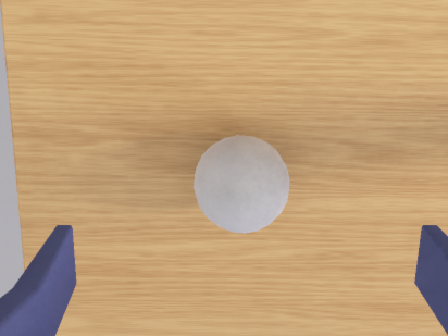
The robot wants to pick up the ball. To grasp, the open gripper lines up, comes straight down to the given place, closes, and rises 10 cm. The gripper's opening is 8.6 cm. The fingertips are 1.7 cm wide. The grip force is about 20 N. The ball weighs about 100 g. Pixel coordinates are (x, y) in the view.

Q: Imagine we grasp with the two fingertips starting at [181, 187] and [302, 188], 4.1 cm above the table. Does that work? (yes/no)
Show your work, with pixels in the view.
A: Way in: clear.
The fingers overlap it by 2.8 cm from their tips.
Width at the pads: 6.6 cm
Once gripped, the pads press on it about 10° from head-on.
Weight: about 100 g
Center of mass: [241, 182], 0.1 cm horizontally from the middle of where it's gripped
The pads can hold that.
Answer: yes
